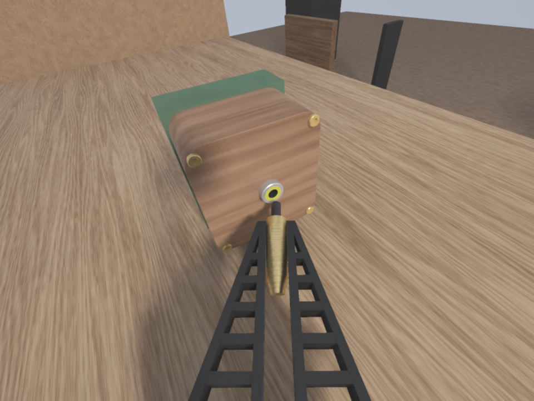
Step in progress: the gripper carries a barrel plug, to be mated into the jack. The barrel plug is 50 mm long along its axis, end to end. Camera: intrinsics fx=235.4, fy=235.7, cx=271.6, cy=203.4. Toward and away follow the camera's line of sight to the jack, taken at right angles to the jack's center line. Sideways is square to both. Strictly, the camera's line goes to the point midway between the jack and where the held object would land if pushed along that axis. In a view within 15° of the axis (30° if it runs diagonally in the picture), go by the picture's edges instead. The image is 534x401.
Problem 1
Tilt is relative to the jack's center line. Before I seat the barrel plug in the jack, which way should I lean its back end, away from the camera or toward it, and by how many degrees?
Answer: Toward the camera, by 3 degrees.
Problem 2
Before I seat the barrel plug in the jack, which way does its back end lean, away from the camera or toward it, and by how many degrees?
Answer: Away from the camera, by 3 degrees.
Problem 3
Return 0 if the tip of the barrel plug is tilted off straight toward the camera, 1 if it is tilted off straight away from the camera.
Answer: 0
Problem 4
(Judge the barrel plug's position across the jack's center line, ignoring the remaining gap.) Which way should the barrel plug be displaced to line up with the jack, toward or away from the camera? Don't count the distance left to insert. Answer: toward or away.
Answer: toward
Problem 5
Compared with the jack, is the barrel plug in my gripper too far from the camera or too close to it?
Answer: It's too far from the camera.
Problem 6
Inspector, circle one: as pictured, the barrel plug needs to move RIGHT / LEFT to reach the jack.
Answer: Right
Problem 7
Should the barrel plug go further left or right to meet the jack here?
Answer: right
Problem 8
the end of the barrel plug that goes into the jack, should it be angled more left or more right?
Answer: left
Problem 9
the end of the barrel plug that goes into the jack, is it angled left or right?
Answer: right
